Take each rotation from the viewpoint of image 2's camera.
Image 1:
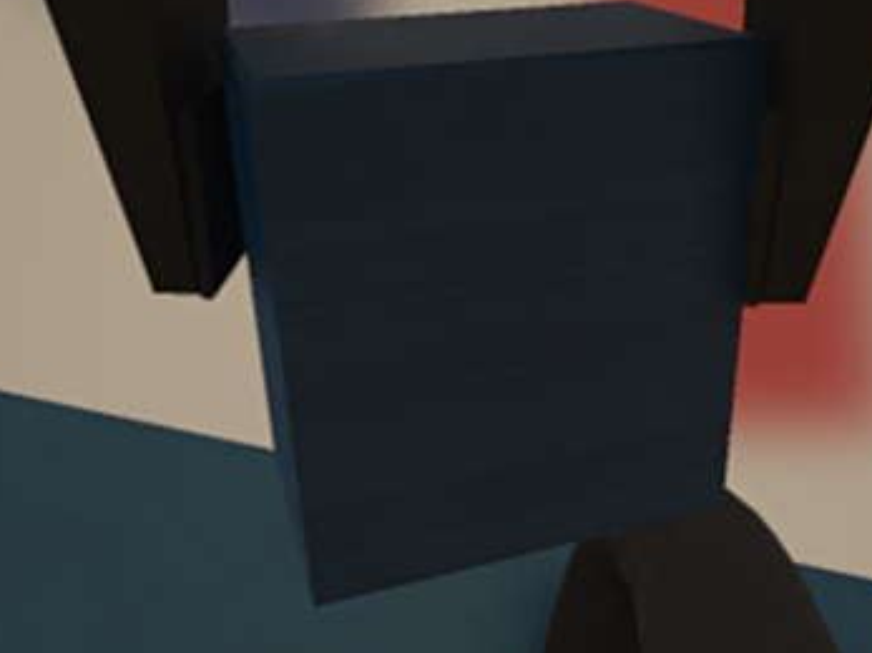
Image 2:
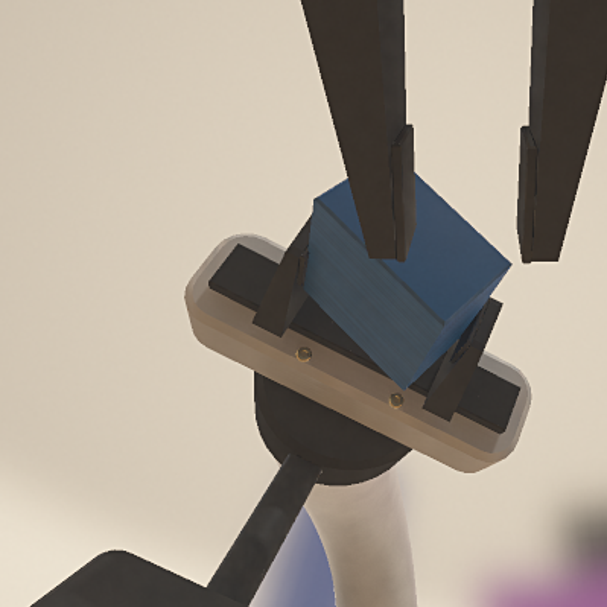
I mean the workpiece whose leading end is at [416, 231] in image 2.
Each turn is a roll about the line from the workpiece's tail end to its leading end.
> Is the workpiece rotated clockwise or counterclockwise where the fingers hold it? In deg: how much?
20° clockwise
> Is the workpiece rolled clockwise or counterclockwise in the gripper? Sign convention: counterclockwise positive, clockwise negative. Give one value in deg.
-20
